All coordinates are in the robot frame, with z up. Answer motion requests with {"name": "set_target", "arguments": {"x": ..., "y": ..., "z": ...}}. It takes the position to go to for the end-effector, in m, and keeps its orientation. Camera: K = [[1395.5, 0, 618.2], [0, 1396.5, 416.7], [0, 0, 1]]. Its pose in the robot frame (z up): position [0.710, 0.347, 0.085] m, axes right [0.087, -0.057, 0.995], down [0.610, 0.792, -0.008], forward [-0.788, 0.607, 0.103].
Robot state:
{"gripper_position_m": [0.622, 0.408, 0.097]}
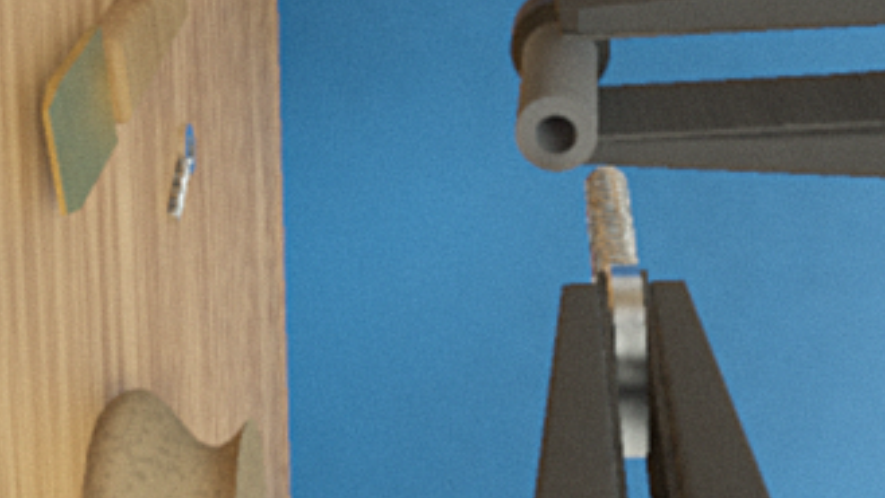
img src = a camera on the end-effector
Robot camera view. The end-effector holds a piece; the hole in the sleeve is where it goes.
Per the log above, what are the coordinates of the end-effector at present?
[0.622, 0.408, 0.097]

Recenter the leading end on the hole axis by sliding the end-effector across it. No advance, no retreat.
{"name": "set_target", "arguments": {"x": 0.622, "y": 0.407, "z": 0.092}}
